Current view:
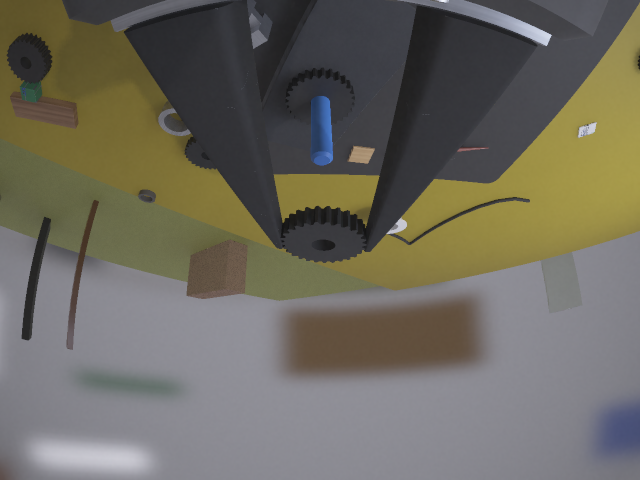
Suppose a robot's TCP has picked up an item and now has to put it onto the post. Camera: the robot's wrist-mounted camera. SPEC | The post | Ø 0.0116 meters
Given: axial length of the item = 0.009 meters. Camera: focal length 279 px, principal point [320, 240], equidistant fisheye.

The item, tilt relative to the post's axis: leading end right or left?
Right
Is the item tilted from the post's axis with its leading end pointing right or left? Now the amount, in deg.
Right, 3°
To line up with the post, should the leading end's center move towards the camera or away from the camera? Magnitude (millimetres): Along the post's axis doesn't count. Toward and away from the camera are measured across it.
Towards, 14.8 mm
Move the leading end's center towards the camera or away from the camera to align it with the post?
Towards
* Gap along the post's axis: 32.9 mm
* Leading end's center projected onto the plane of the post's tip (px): [322, 176]
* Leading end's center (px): [323, 230]
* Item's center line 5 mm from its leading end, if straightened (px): [324, 239]
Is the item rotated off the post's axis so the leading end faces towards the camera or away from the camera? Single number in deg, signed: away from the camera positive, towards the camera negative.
+8
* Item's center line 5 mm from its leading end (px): [323, 238]
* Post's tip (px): [321, 160]
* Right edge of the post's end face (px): [330, 160]
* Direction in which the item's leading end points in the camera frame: [0.04, -0.88, 0.48]
